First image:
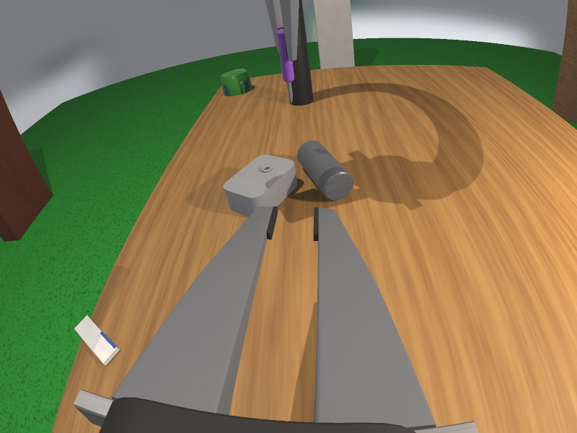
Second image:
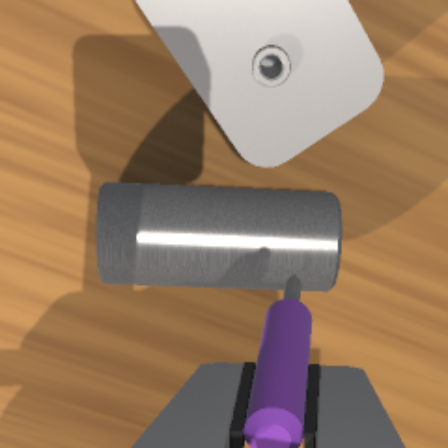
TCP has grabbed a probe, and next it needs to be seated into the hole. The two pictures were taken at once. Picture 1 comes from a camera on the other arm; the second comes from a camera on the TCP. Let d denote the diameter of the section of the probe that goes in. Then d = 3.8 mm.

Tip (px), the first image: (291, 103)
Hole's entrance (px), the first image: (266, 167)
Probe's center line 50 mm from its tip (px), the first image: (285, 53)
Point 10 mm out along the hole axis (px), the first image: (264, 159)
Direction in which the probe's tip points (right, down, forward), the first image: [0.09, 0.64, 0.76]
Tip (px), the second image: (294, 275)
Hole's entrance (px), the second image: (271, 67)
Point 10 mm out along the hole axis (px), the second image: (274, 75)
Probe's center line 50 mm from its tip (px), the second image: (281, 377)
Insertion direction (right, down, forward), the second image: [-0.08, -0.53, 0.85]
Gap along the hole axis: 57 mm
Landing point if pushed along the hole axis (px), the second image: (275, 194)
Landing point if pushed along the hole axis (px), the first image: (298, 156)
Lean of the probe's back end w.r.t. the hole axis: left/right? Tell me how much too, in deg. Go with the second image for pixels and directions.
Left, 8 degrees
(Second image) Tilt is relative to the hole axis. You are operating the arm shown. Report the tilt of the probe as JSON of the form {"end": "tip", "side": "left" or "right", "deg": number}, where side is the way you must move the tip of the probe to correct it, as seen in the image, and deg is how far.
{"end": "tip", "side": "left", "deg": 8}
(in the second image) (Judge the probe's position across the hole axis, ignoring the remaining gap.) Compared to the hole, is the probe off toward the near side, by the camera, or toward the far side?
Toward the far side, 34 mm.
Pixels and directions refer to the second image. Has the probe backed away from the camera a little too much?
Yes
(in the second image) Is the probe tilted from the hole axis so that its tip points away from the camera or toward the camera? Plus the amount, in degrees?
Away, 4 degrees
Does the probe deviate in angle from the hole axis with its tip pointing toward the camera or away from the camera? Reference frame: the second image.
Away
